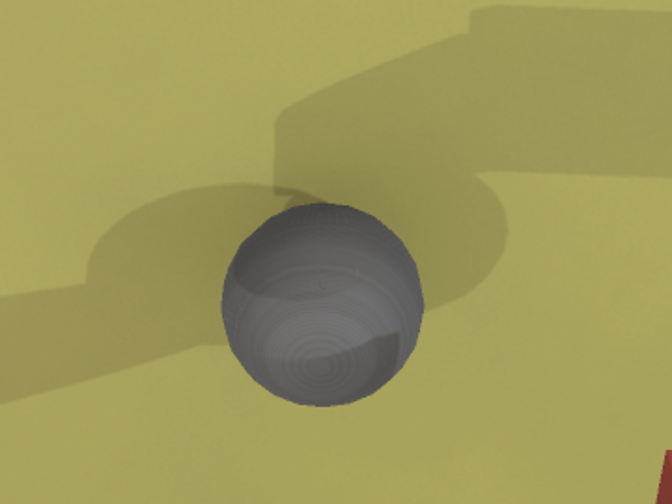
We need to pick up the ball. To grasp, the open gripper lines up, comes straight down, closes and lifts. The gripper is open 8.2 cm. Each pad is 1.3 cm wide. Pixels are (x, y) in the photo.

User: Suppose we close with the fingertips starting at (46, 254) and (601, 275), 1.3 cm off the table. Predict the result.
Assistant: It's held firmly, and lifts cleanly.
